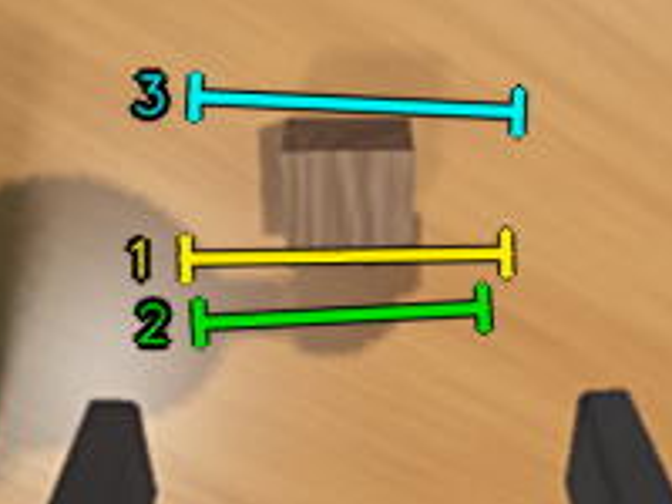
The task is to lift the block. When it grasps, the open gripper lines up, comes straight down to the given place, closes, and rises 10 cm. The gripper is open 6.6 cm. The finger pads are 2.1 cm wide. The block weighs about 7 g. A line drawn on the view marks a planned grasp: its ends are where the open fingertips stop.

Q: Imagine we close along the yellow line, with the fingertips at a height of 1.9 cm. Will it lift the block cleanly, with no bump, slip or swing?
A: No.
